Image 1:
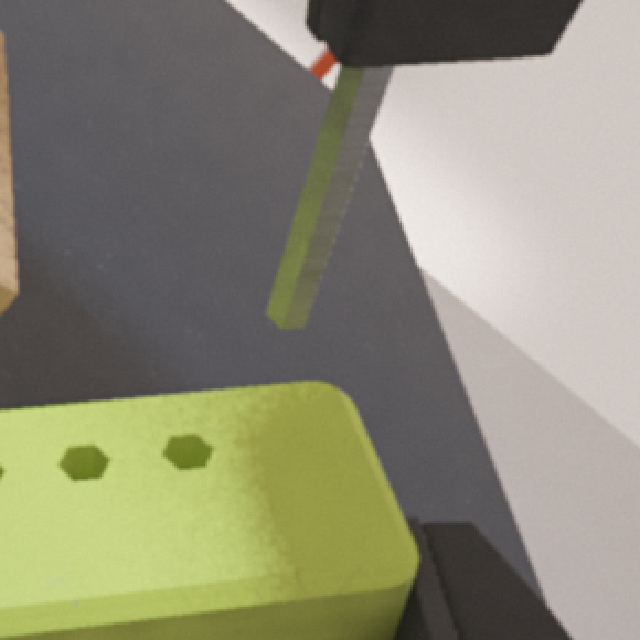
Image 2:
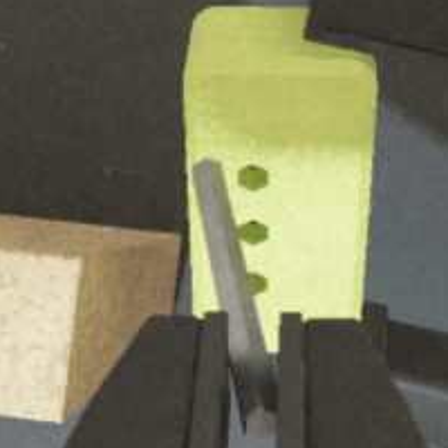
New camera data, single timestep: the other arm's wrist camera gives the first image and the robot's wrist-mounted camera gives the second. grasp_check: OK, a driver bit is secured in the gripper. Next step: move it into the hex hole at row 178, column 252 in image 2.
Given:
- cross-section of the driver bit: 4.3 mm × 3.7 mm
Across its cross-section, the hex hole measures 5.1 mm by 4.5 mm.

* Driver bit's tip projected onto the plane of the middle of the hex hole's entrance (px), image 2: (212, 118)
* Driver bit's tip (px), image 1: (287, 314)
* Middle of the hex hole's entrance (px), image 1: (187, 451)
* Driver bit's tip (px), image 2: (206, 169)
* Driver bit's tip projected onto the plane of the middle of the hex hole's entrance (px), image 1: (273, 401)
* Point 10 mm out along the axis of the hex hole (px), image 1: (193, 376)
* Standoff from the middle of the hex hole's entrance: 11.6 mm
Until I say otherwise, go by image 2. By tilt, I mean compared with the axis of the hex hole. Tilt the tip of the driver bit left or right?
Right
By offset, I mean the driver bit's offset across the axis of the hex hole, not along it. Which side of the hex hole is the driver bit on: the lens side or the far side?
the lens side
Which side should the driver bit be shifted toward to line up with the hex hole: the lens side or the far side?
the far side
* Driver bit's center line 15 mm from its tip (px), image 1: (324, 200)
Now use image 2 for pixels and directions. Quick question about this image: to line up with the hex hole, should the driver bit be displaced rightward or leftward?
It should be displaced rightward.
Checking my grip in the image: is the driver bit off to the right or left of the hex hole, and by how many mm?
Left, 6.2 mm
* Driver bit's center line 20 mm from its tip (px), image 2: (229, 270)
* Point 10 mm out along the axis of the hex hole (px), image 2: (250, 223)
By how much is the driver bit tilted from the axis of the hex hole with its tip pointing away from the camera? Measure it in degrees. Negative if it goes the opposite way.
3
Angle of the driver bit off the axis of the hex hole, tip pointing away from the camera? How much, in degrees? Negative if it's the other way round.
3
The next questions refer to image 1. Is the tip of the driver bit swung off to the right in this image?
No.
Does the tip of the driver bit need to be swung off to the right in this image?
Yes.
